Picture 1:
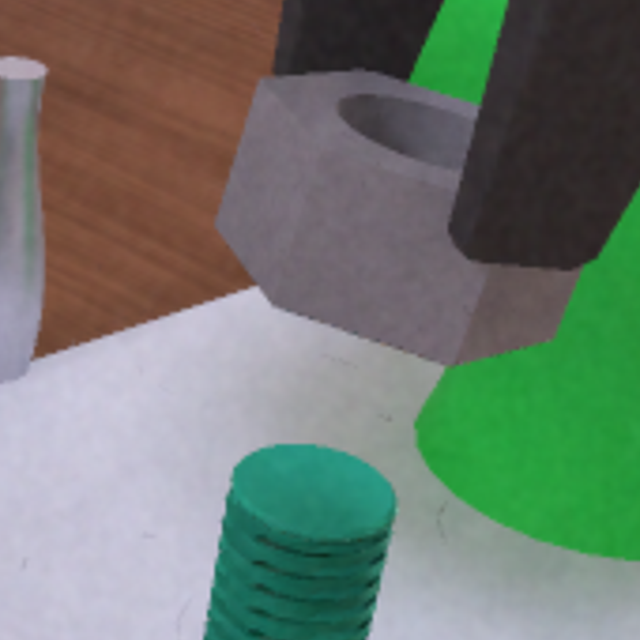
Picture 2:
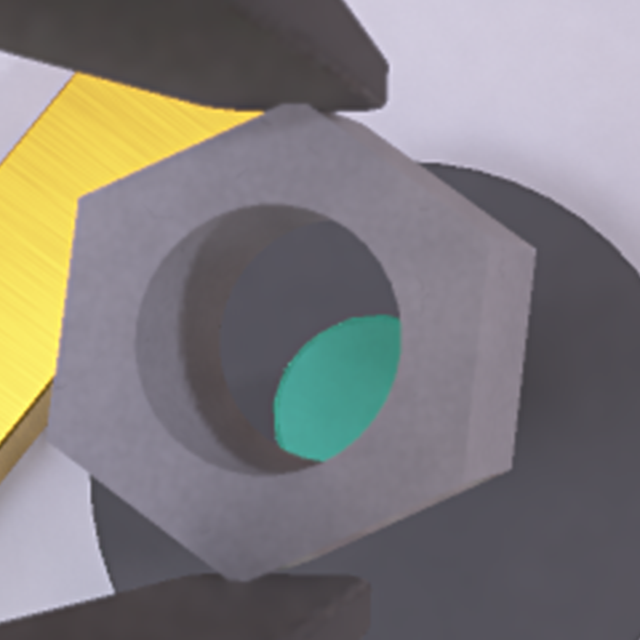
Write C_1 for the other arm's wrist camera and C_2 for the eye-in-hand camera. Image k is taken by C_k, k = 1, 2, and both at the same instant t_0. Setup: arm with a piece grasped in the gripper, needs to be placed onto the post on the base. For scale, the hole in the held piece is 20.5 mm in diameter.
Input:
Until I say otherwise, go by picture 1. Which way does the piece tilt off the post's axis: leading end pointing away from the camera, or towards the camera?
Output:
towards
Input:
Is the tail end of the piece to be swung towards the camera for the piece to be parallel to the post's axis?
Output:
yes
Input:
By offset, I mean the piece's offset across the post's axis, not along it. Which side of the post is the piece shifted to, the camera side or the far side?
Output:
The camera side, 6.4 mm.
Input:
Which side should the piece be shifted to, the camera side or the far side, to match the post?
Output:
The far side, 6.4 mm.
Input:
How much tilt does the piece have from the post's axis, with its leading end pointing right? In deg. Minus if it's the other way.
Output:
-8
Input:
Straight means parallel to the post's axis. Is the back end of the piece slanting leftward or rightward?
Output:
It slants rightward.
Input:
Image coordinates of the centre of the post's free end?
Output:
[314, 485]
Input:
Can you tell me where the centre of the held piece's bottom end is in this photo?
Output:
[380, 283]
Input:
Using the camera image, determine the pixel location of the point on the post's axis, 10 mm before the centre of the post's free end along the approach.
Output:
[328, 411]
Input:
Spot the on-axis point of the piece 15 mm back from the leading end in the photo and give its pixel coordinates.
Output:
[427, 152]
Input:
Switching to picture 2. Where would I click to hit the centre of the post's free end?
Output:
[371, 412]
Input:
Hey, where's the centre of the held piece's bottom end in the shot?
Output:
[338, 339]
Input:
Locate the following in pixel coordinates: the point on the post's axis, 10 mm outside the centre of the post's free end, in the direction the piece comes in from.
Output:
[357, 415]
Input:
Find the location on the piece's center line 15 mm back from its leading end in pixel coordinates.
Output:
[277, 339]
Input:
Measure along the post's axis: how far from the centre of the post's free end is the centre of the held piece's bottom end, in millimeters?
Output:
30.0 mm
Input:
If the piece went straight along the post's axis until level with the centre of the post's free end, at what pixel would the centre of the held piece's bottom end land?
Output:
[382, 344]
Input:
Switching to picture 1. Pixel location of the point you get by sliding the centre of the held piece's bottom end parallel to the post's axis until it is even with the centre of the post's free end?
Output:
[333, 520]
